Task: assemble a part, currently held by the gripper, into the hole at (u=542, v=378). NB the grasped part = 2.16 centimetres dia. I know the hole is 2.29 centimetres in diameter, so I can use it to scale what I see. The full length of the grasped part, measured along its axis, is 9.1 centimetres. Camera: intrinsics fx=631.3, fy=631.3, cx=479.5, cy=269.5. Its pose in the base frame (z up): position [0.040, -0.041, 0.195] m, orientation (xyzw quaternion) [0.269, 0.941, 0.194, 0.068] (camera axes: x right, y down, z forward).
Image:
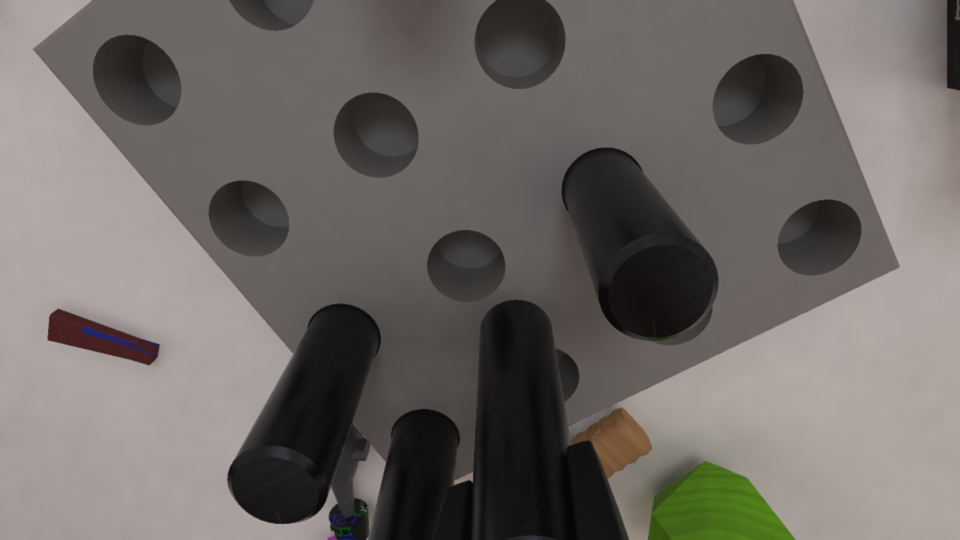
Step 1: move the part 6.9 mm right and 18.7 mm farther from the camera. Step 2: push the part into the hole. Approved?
Yes. It's already straight, so go ahead.

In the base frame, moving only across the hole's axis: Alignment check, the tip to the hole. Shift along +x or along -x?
+x

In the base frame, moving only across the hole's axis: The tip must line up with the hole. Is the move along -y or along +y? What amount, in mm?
19.9 mm +y

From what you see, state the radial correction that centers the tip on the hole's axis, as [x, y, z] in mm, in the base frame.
[1.9, 19.9, 0.0]

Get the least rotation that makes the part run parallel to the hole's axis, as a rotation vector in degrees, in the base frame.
[0, 0, 0]

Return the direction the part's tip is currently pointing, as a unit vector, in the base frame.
[0.00, 0.00, -1.00]

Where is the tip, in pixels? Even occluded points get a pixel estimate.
(515, 329)

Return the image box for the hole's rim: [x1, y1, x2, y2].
[506, 346, 579, 408]

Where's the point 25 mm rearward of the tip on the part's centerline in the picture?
(518, 375)

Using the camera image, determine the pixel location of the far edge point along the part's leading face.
(518, 355)

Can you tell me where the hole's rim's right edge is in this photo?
(579, 375)

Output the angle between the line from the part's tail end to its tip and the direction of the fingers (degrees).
2

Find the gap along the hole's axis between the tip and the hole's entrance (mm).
1.0

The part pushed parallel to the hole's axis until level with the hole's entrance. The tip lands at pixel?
(515, 327)

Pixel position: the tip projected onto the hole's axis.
(543, 379)

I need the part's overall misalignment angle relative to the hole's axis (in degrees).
0

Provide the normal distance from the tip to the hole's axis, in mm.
20.0
